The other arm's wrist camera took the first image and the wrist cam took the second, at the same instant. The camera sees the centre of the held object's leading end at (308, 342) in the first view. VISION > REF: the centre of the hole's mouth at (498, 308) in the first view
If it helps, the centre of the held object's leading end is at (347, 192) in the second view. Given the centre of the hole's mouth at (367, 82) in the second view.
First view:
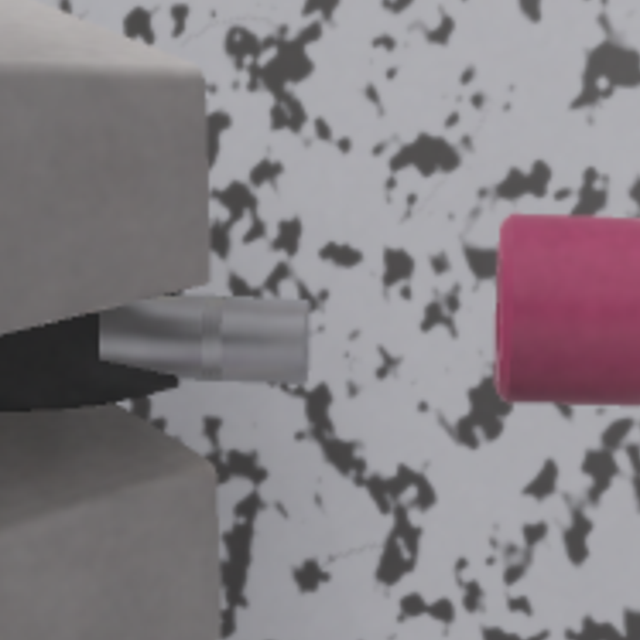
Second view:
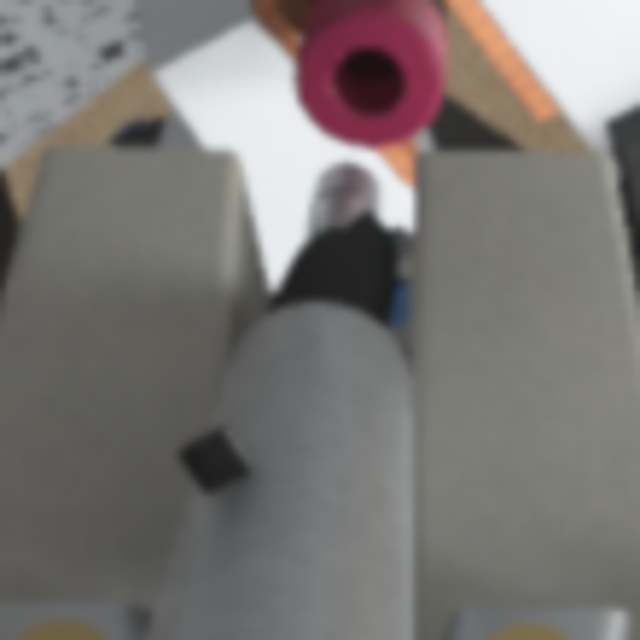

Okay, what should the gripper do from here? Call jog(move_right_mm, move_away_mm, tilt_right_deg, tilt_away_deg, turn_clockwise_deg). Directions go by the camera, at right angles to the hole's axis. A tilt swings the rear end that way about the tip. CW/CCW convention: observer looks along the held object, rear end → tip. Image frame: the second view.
jog(0.1, -3.0, 0, 0, 0)
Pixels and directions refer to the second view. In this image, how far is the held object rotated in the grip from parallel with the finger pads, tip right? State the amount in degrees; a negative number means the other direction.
0
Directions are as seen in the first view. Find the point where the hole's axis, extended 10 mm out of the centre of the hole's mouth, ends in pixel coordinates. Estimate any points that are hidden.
(262, 300)
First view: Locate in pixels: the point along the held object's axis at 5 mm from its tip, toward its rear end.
(185, 337)
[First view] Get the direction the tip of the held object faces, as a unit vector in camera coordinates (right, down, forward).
[1.00, 0.03, 0.08]
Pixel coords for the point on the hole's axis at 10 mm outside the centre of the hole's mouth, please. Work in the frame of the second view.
(356, 153)
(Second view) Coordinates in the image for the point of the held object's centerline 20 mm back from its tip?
(320, 379)
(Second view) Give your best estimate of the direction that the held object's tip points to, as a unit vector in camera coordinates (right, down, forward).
[-0.02, -0.46, 0.89]
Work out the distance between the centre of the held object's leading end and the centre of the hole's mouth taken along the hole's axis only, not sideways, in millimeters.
7.9
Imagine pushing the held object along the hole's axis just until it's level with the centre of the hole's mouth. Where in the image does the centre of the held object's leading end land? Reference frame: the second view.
(357, 133)
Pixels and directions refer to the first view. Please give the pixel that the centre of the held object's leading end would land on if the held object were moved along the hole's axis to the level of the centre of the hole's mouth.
(500, 348)
